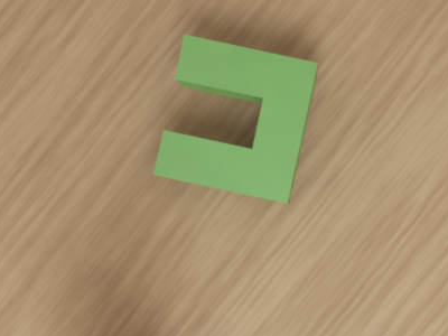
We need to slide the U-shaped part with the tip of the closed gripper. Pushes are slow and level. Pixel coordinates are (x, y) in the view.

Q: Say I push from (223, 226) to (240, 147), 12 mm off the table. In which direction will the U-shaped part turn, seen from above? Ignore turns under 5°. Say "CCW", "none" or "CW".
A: none
